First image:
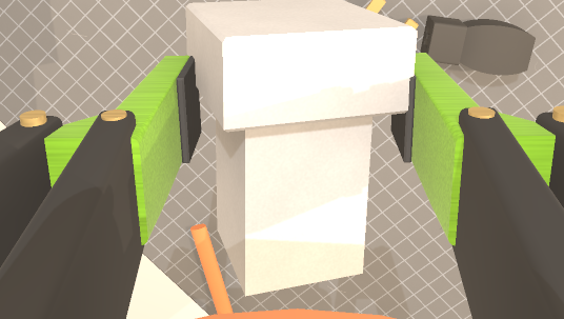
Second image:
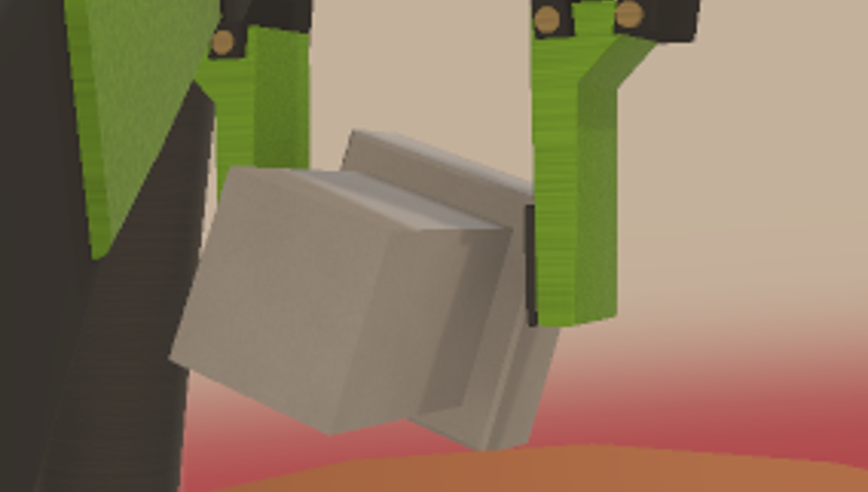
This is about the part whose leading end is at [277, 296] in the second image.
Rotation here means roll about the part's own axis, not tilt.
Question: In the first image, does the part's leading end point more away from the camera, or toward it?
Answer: away
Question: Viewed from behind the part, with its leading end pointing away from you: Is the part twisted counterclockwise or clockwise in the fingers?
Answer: counterclockwise
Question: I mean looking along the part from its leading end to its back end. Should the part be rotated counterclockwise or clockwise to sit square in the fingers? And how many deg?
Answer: counterclockwise, 20 degrees
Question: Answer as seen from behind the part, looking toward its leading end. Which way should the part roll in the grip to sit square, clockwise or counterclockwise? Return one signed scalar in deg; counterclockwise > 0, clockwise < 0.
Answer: -20
